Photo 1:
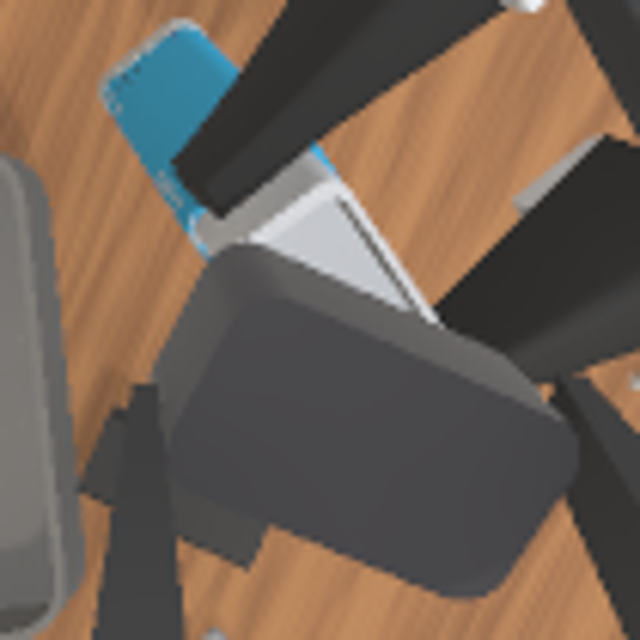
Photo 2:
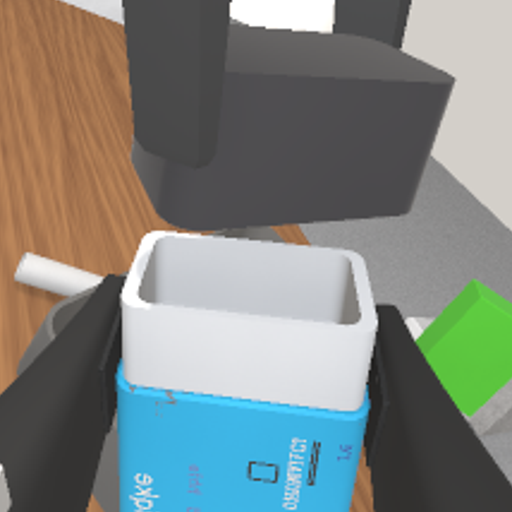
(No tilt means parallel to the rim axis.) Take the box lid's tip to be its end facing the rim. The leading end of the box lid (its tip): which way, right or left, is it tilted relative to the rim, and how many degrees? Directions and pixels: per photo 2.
Left, 7°
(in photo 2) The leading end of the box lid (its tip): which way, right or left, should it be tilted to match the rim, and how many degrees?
Right, 7°
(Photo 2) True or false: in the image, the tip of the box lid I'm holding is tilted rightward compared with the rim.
False
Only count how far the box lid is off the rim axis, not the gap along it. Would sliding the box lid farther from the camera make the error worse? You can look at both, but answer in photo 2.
Yes
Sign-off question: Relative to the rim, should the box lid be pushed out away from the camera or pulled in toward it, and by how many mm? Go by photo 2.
In toward the camera, 6.5 mm
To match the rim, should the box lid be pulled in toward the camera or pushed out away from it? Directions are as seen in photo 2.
Pulled in
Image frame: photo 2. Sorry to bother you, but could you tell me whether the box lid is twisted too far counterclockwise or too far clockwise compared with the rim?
Counterclockwise
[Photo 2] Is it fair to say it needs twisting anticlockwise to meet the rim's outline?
No
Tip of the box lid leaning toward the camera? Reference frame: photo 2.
Yes
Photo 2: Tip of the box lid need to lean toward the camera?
No
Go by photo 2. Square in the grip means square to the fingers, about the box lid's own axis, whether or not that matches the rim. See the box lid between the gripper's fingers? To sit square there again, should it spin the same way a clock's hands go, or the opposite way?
It should spin the opposite way to a clock's hands, by 26°.
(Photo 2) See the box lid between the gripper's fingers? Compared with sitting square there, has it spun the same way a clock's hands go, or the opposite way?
It has spun the same way as a clock's hands, by 26°.
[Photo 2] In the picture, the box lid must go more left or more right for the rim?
More left
